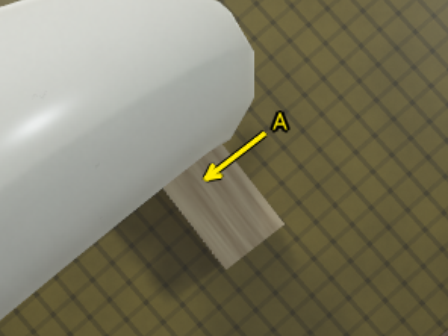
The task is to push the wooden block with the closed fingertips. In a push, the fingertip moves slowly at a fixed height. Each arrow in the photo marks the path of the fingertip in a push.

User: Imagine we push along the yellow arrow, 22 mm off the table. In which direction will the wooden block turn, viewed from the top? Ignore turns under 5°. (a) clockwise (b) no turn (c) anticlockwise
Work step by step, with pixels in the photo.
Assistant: The push goes from (263, 134) to (206, 178).
In the photo, it goes mostly left.
The center of mass is at (219, 203).
The push's line passes above the center of mass.
Pushing left, above the center of mass, turns it counterclockwise.
Answer: c
